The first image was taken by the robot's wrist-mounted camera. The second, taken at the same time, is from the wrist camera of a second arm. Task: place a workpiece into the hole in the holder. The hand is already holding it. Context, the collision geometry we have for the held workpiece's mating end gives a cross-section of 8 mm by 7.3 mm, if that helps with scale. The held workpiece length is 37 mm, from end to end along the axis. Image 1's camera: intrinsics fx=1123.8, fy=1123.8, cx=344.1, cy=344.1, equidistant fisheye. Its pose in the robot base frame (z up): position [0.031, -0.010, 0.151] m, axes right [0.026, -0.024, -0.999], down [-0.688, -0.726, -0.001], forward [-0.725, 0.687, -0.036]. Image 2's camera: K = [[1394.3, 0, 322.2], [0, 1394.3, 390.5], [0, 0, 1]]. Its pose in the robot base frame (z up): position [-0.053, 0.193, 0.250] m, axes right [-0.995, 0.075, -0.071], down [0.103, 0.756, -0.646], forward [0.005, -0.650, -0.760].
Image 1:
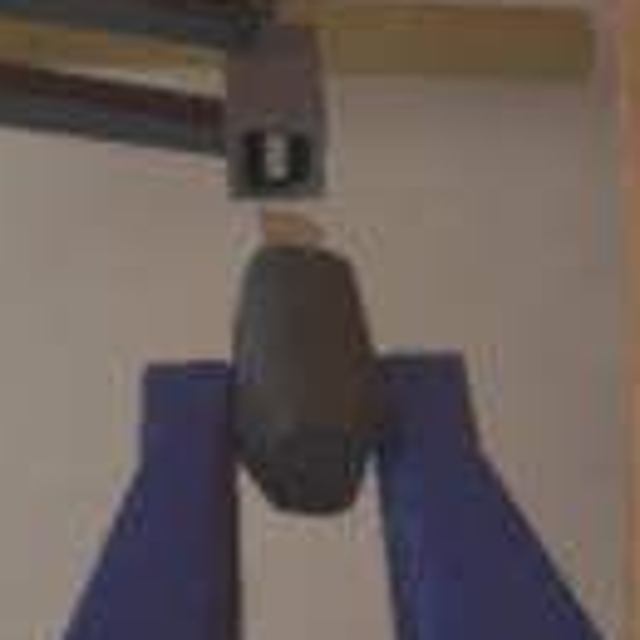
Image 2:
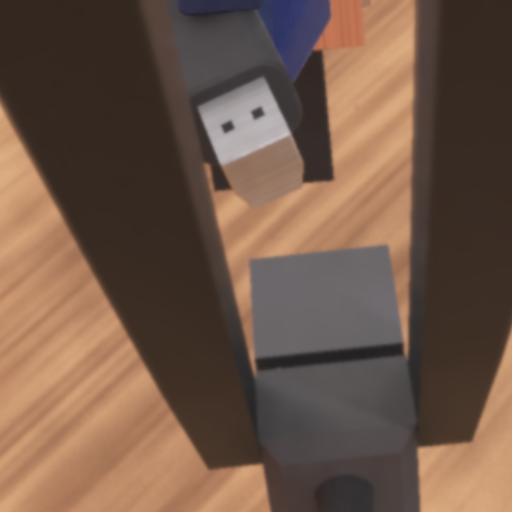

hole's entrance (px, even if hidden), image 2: [323, 300]
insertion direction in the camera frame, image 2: [0.07, 0.72, -0.69]
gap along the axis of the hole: 20.5 mm
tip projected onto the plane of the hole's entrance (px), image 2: [276, 306]
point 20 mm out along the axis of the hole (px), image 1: [282, 271]
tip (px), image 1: [282, 242]
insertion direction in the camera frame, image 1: [-0.08, -0.72, 0.68]
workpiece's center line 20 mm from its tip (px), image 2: [225, 80]
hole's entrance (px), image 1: [276, 160]

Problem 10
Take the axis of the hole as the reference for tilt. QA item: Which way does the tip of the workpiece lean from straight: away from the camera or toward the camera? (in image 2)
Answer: The tip leans 3° toward the camera.

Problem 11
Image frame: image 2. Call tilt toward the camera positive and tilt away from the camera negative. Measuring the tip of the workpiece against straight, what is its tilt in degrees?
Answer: +3°

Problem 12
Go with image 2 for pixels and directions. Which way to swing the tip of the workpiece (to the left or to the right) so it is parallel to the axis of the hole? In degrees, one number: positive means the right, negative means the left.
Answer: -12

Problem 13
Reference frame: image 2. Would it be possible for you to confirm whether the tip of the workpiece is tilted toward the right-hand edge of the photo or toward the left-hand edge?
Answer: It is tilted toward the right-hand edge.
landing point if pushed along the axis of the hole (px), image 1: [276, 130]
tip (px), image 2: [267, 174]

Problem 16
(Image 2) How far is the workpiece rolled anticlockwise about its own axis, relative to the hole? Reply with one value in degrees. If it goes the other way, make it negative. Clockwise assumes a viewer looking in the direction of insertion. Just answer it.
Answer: -14
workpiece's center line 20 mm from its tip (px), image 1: [299, 350]
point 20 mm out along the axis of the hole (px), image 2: [310, 172]

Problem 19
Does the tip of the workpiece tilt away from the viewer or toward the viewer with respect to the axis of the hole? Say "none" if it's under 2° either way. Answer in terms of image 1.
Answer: away

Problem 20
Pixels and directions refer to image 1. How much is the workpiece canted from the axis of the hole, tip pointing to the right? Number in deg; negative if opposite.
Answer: -3

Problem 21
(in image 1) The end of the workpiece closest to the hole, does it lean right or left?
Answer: It leans left.
